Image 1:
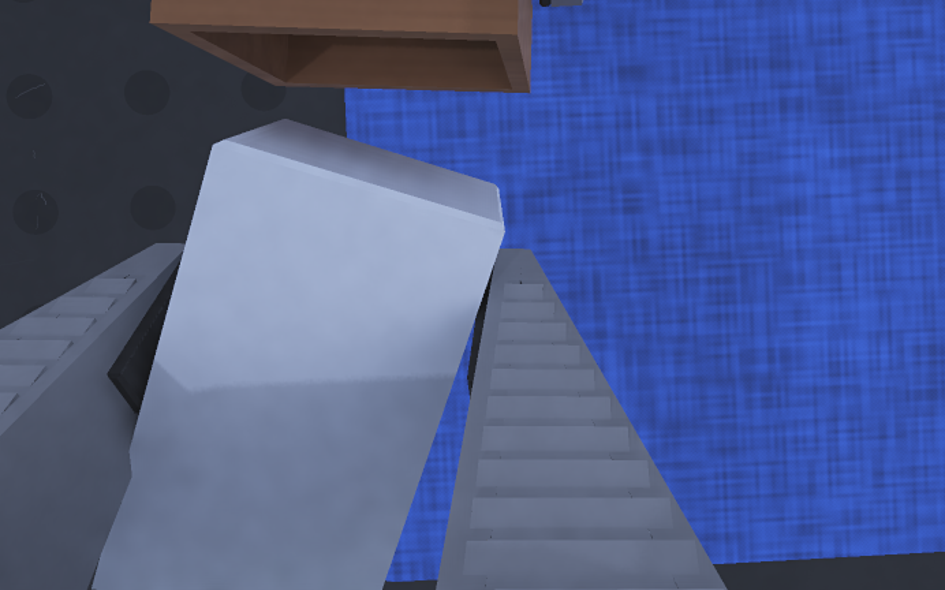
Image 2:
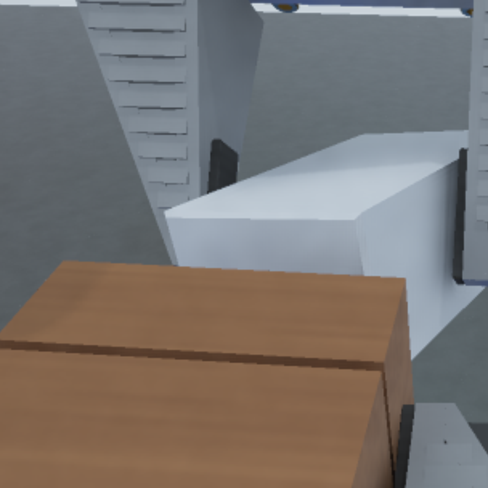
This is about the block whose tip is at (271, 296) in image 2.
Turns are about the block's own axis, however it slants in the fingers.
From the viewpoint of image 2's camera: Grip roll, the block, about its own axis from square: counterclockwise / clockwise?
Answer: Counterclockwise
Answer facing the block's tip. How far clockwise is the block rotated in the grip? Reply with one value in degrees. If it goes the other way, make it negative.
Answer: -8
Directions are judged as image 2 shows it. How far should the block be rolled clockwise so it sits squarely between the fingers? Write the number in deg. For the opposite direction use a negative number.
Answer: 8
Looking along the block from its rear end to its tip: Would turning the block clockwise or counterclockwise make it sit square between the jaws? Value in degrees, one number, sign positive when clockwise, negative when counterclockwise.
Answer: -8
